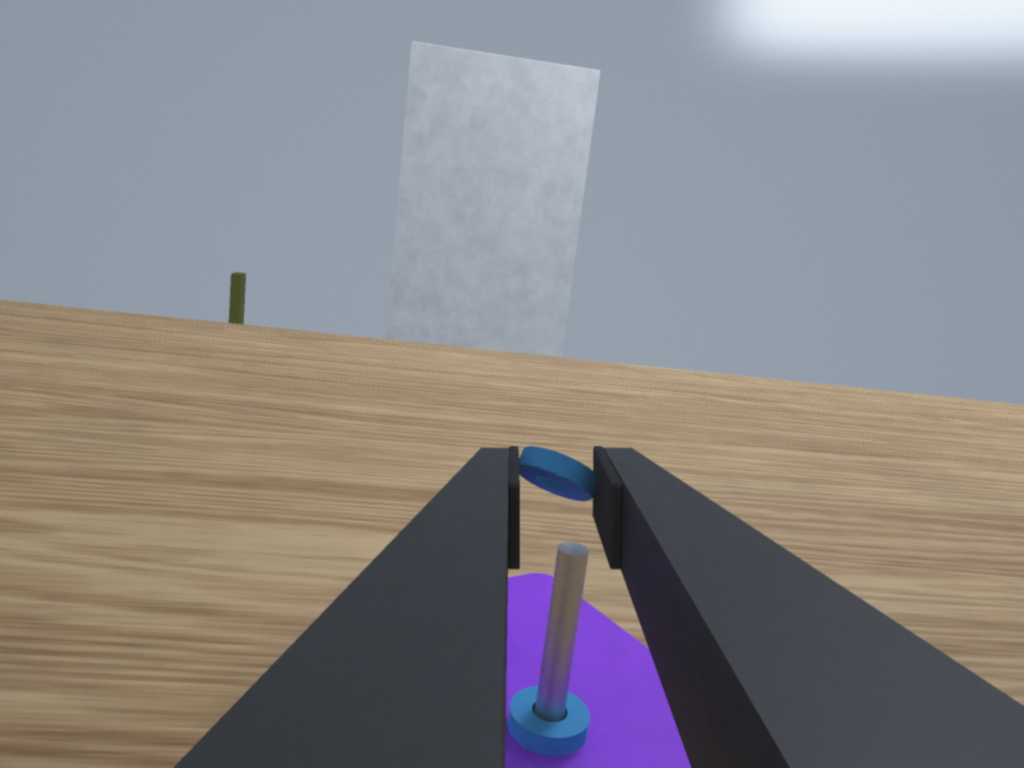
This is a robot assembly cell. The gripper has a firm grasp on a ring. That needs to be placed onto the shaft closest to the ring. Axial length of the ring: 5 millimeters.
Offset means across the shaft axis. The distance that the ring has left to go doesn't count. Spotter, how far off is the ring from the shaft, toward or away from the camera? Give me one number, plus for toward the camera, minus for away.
-6 mm
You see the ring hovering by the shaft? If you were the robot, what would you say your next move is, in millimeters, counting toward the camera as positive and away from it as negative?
+6 mm
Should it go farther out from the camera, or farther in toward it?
Farther in toward the camera, 6 mm.
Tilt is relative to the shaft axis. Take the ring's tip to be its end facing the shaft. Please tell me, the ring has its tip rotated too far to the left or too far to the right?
Too far to the left.
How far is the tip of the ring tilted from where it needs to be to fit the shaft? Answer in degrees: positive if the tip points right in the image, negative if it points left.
-13°
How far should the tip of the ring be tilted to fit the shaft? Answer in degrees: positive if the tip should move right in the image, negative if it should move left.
+13°
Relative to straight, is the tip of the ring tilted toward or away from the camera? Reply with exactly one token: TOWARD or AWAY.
TOWARD
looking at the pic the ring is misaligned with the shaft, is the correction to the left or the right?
to the right
